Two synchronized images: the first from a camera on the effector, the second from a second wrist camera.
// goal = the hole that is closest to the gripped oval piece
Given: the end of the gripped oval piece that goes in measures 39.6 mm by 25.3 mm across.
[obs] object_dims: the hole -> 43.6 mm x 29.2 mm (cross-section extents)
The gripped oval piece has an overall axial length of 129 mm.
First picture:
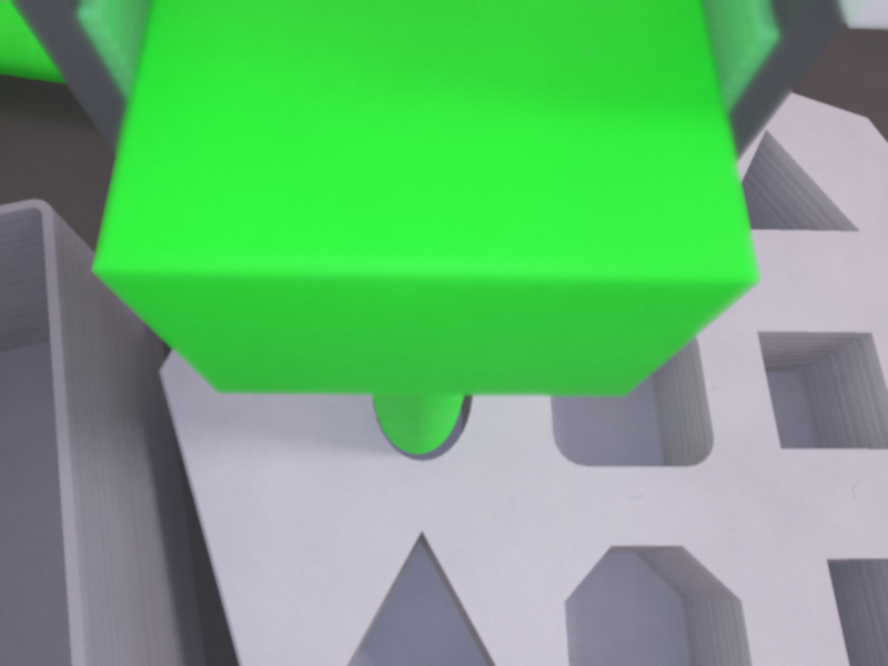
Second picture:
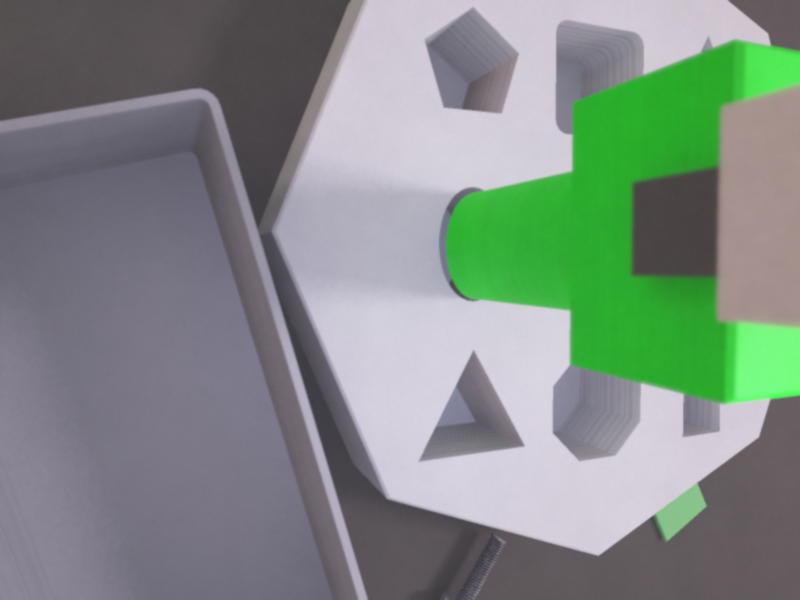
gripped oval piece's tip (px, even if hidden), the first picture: [417, 384]
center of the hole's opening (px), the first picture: [422, 385]
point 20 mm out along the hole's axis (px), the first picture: [424, 362]
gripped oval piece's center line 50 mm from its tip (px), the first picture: [420, 318]
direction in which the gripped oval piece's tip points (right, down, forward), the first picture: [-0.04, 0.36, 0.93]
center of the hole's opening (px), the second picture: [473, 244]
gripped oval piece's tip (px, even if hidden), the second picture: [474, 246]
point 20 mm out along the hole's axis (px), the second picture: [501, 242]
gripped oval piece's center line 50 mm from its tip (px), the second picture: [558, 242]
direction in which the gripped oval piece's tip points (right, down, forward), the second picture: [-0.37, -0.05, 0.93]
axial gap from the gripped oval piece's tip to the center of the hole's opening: 4 mm
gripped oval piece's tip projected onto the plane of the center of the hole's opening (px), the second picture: [470, 246]
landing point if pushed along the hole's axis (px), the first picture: [417, 388]
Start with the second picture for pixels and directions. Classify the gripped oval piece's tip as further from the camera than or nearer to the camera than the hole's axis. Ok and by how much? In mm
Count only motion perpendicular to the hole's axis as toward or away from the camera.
nearer, 1 mm
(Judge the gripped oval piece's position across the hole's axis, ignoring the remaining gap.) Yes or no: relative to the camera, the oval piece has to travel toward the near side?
No
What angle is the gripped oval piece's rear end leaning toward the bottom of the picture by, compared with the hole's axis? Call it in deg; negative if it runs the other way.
1
